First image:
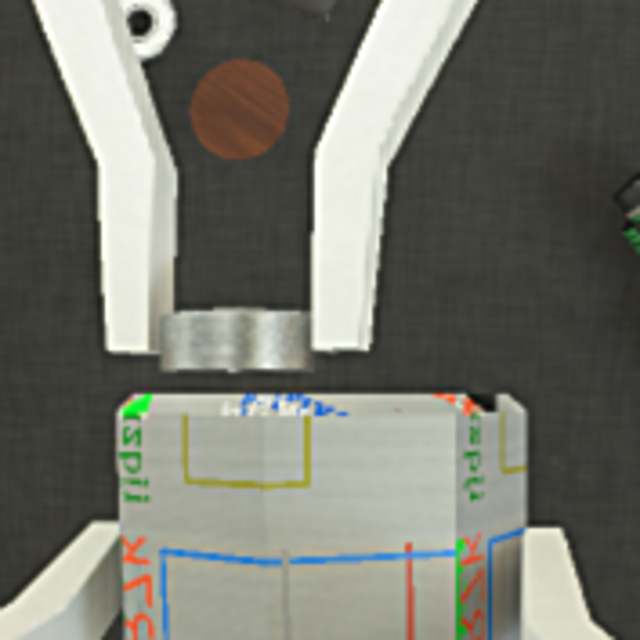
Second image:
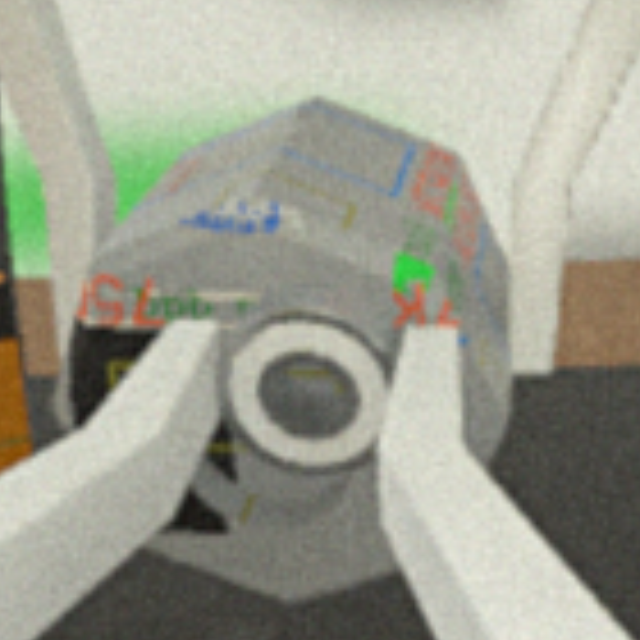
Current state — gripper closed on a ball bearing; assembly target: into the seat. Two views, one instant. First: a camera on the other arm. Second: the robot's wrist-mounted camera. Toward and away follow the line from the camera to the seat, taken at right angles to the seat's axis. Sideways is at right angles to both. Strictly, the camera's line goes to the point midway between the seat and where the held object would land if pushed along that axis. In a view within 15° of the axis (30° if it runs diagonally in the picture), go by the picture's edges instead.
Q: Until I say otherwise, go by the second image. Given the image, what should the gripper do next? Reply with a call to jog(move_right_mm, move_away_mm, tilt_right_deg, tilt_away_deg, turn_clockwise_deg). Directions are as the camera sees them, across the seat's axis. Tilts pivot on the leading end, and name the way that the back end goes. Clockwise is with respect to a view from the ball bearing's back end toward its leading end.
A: jog(-2.3, 14.2, 0, 0, 0)
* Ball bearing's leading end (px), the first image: [241, 370]
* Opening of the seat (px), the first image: [324, 393]
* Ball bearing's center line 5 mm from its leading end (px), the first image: [241, 327]
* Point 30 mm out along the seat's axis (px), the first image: [327, 158]
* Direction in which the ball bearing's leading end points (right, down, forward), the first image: [0.00, 1.00, 0.02]
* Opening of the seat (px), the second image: [262, 453]
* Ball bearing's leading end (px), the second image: [318, 367]
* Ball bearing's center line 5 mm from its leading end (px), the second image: [310, 390]
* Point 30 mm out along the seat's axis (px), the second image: [197, 625]
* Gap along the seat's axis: 2.7 mm
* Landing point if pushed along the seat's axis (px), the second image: [323, 355]
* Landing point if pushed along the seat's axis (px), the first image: [241, 394]
